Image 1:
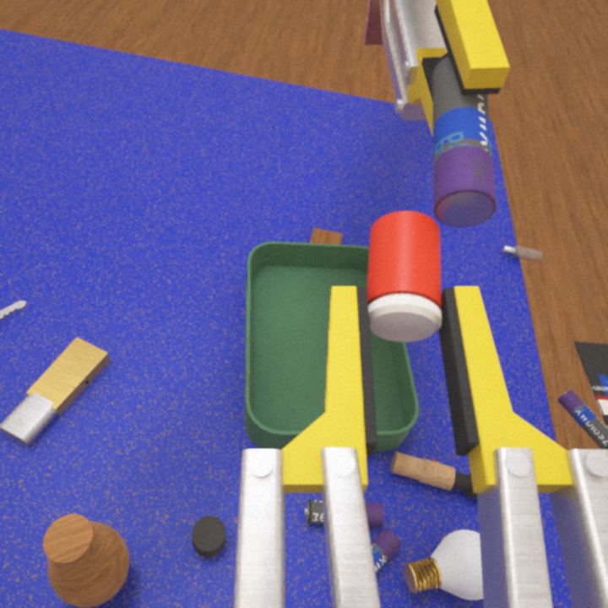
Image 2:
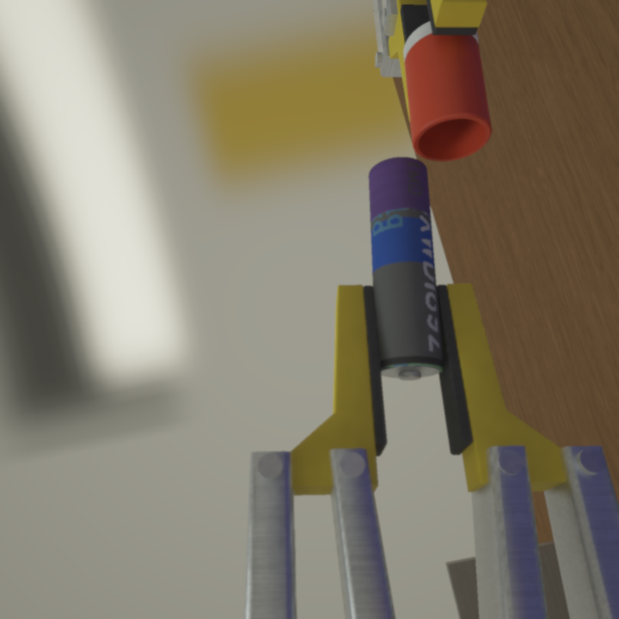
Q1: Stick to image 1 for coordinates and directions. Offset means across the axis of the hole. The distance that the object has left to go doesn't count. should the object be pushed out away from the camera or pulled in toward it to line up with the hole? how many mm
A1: pushed out away from the camera, 7 mm

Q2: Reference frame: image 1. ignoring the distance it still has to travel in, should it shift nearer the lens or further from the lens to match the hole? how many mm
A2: further from the lens, 7 mm

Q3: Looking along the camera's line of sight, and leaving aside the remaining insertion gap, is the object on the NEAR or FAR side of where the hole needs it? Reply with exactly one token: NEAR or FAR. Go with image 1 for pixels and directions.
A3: NEAR

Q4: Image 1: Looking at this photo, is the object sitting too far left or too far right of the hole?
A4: It's sitting too far right.

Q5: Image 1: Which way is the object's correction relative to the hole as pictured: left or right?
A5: Left
